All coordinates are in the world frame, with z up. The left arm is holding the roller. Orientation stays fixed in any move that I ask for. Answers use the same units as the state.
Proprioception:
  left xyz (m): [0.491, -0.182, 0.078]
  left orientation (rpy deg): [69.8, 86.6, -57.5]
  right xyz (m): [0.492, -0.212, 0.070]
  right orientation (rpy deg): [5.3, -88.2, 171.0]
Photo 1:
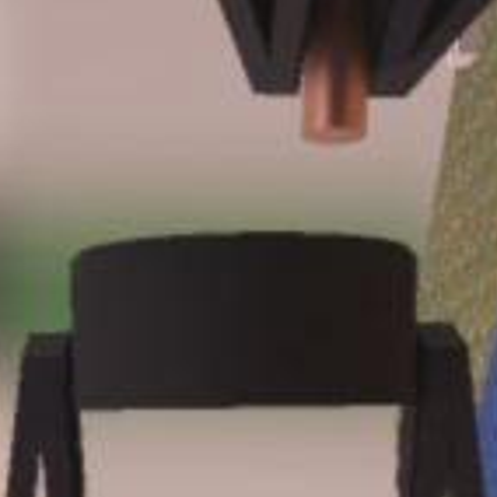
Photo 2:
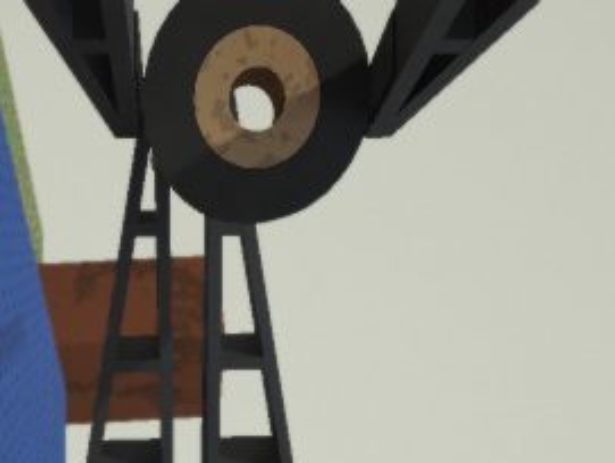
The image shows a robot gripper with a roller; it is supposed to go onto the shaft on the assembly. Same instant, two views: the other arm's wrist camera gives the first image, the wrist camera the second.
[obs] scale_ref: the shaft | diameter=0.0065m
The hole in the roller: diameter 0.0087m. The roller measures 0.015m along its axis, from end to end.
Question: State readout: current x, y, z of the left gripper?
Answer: [0.491, -0.182, 0.078]
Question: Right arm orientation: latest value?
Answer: [5.3, -88.2, 171.0]
